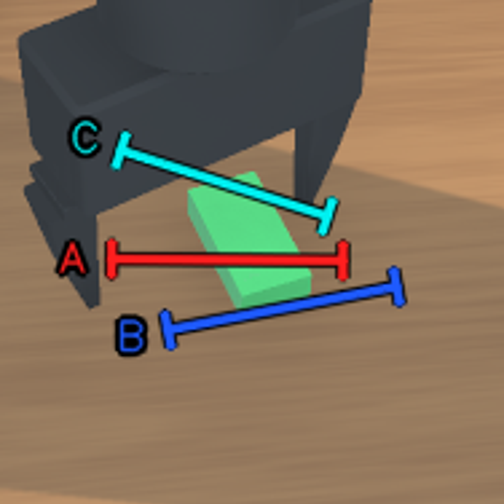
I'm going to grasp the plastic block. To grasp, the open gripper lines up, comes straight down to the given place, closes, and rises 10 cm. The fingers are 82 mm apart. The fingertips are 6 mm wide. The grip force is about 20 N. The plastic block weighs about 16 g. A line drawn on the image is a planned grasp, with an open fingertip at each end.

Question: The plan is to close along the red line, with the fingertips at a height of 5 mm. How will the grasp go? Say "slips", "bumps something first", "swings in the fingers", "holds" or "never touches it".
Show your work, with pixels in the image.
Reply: Open fingertips: (111, 259) and (342, 260)
Way in: clear.
The fingers overlap it by 8 mm from their tips.
Width at the pads: 27 mm
Once gripped, the pads press on it about 10° from head-on.
Weight: about 16 g
Center of mass: (248, 243), 7 mm horizontally from the middle of where it's gripped
The pads can hold that.
Answer: holds
